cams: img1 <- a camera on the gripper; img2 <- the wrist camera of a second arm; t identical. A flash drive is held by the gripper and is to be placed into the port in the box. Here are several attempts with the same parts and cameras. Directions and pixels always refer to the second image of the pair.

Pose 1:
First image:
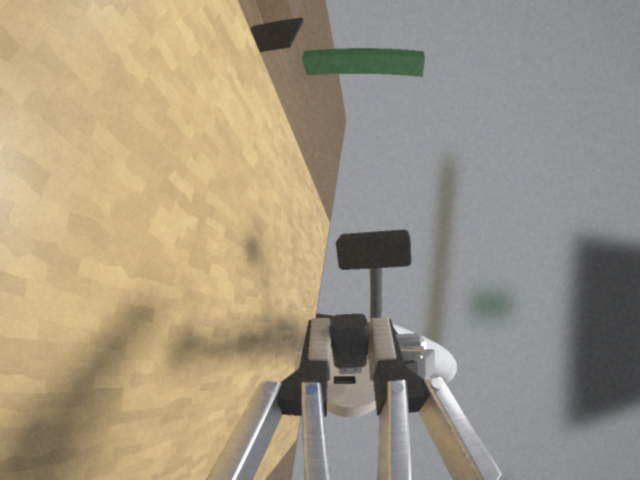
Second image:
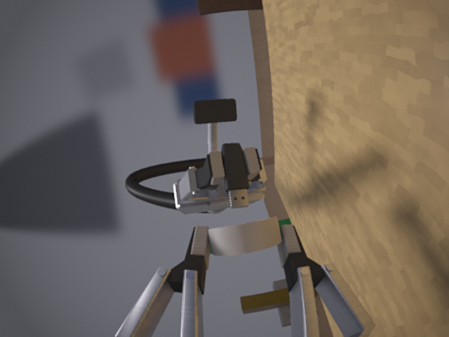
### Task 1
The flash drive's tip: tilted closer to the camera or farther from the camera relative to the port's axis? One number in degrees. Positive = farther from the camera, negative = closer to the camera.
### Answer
-5
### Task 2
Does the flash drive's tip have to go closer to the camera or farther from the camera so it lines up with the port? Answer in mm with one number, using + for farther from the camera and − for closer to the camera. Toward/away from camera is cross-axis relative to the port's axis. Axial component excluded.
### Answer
1
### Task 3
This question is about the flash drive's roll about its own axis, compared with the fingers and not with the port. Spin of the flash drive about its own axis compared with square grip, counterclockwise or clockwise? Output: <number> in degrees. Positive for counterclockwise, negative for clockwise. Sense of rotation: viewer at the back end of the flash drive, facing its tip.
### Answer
0
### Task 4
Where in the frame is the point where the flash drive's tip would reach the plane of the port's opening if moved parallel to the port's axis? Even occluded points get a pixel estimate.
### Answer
[242, 223]
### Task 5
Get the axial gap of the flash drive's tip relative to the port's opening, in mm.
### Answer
11

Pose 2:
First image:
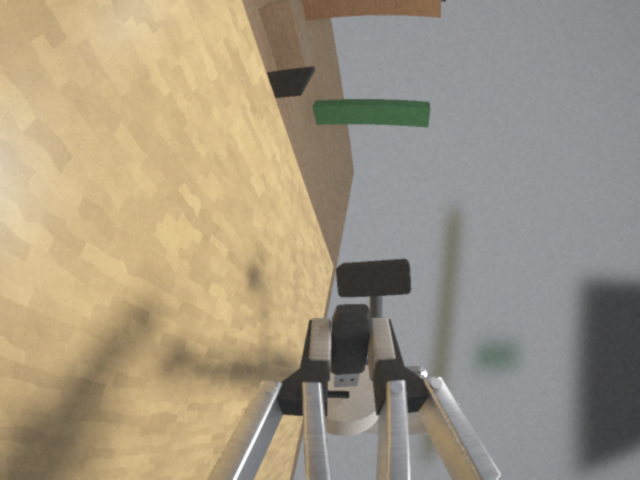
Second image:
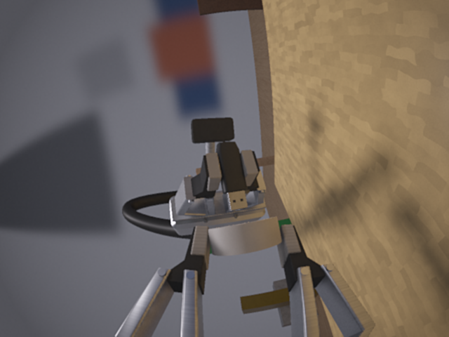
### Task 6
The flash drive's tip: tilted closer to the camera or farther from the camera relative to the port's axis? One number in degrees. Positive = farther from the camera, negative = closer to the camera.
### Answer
3
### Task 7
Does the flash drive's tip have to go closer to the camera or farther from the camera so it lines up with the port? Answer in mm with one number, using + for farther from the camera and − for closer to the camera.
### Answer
1
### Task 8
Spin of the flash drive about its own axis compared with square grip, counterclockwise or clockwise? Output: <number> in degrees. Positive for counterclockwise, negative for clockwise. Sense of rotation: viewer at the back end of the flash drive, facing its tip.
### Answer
5
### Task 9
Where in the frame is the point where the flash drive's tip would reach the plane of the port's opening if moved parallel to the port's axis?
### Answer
[241, 223]
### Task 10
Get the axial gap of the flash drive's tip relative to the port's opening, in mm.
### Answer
10
